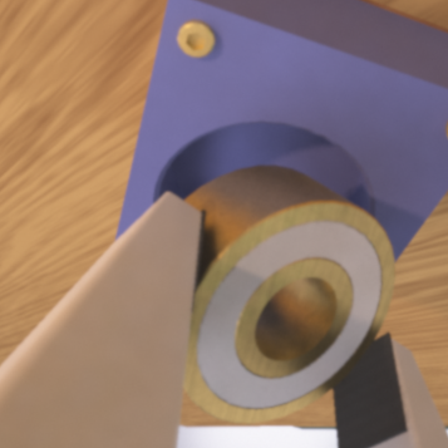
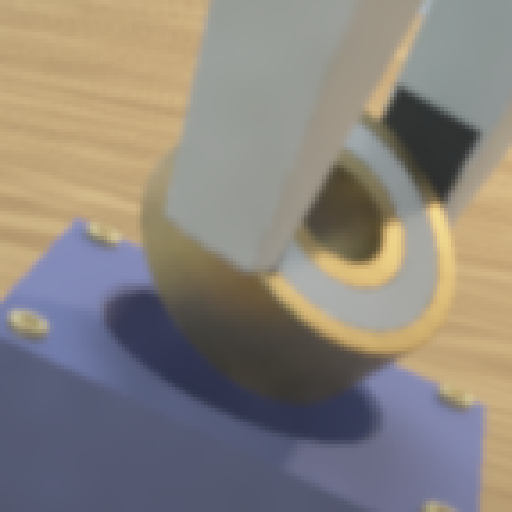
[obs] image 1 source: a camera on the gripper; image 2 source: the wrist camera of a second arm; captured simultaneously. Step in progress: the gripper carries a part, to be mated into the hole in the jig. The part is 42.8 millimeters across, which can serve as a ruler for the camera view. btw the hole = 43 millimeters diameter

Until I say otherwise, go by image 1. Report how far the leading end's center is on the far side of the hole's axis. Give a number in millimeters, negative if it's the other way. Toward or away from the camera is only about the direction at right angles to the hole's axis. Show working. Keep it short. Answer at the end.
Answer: Image 1: leading end at (248, 272), hole at (264, 216)
Image 2: leading end at (260, 267), hole at (242, 359)
Let g be the gap along the axis, d the offset away from image 1's camera, and s the offset to the right in image 1
s ≈ -2.4 mm
In image 1 it looks 10.8 mm out along the axis: 0.67 g + 0.74 d + 0.01 s = 10.8
In image 2 it looks 13.0 mm out along the axis: 0.94 g - 0.1 d - 0.33 s = 13.0
Solving: g = 13.3 mm, d = 2.6 mm
So: 2.6
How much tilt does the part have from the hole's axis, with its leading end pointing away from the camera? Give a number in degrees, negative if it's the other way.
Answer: 17
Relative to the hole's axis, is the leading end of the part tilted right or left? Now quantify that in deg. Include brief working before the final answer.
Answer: Leading end at (248, 272)
10 mm back along its center line: (275, 298)
If it were straight, that would be at (245, 314)
The difference has a component of 28.5 px right
At about 5.65 px/mm, that's 28.5 / 5.65 = 5.0 mm
Its tail end leans asin(5.0 / 10) = 30° that way, so its leading end points left
So: left, 30°
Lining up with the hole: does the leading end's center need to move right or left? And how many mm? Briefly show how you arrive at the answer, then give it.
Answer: Leading end at (248, 272), hole at (264, 216)
Gap along the axis ≈ 13.2 mm
Pushed straight in, it lands at (251, 224)
Its miss has a component of 11.9 px left
Scale that way ≈ 4.88 px/mm
Offset = 11.9 / 4.88 = 2.4 mm
So: right, 2.4 mm
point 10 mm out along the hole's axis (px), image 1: (262, 251)
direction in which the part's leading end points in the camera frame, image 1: [-0.51, -0.42, 0.75]
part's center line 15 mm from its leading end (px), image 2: (329, 219)
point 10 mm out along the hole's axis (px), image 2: (270, 299)
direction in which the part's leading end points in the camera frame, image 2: [-0.53, 0.39, 0.75]
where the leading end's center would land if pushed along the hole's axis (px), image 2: (223, 346)
